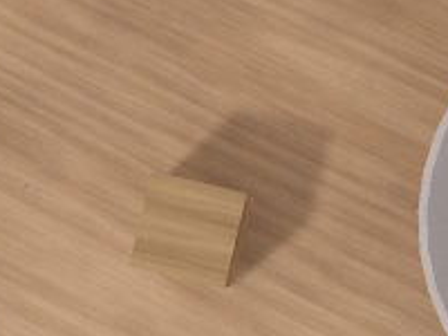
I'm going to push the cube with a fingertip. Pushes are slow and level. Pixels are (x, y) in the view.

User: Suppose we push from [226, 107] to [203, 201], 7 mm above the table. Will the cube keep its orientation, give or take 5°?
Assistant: Yes
